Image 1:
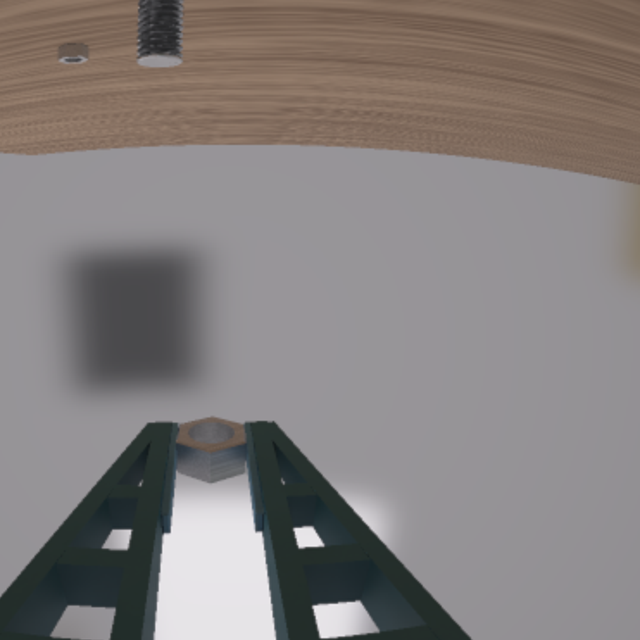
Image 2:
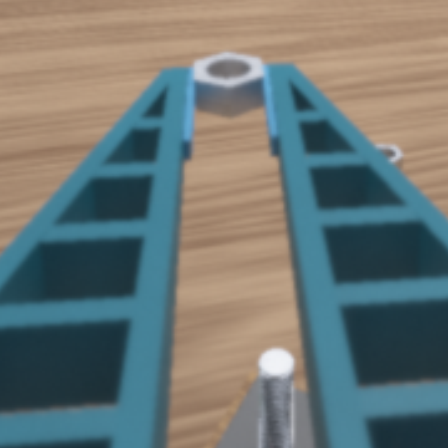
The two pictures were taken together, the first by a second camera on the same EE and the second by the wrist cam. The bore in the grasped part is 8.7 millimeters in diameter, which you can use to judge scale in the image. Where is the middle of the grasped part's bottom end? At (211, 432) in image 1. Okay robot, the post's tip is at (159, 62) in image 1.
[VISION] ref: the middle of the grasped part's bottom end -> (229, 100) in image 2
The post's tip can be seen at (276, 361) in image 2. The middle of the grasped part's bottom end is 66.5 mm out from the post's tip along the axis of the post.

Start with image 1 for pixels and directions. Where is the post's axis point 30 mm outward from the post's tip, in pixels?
(159, 236)

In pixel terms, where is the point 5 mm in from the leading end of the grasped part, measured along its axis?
(211, 455)

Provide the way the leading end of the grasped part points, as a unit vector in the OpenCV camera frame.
[0.01, -0.96, -0.29]

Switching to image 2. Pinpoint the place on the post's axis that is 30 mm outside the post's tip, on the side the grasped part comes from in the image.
(275, 251)

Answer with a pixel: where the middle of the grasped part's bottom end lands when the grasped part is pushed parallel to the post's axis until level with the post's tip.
(238, 365)

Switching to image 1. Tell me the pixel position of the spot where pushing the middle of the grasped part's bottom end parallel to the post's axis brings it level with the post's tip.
(210, 61)

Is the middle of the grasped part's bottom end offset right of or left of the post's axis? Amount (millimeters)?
right, 8.5 mm

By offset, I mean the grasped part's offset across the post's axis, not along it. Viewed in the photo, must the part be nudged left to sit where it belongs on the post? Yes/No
Yes

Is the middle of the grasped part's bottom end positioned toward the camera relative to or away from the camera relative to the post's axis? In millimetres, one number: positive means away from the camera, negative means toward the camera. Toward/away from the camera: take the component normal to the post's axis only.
-0.8

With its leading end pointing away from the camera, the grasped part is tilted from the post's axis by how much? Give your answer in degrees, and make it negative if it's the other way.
0

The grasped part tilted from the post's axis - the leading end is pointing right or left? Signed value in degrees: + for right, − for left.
0
